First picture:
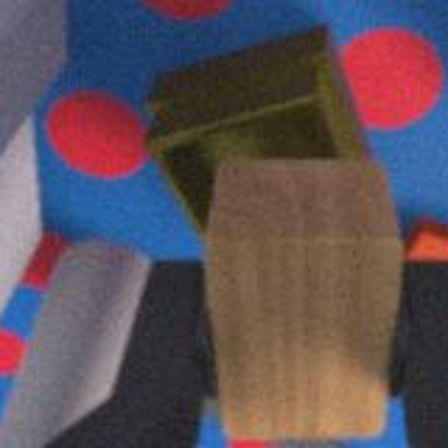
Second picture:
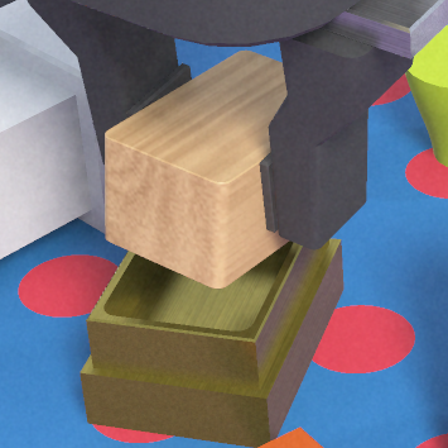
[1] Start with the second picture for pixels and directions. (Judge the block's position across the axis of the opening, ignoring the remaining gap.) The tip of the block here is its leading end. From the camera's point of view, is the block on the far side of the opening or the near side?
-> The near side
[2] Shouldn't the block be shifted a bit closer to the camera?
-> No
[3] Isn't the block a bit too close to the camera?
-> Yes
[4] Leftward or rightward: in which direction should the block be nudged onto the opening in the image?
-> Leftward
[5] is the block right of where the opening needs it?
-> yes
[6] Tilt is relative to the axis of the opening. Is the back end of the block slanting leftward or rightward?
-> It slants rightward.
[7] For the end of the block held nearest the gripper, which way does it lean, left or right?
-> right
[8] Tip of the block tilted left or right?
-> Left
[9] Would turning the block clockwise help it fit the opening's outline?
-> No.
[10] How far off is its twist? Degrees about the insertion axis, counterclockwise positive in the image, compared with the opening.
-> -19
